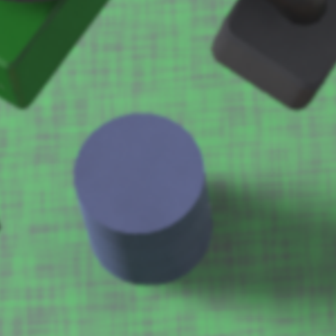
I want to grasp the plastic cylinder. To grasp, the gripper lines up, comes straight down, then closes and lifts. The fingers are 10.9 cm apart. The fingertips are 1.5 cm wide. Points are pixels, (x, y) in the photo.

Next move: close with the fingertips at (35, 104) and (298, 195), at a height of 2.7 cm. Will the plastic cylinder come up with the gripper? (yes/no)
no
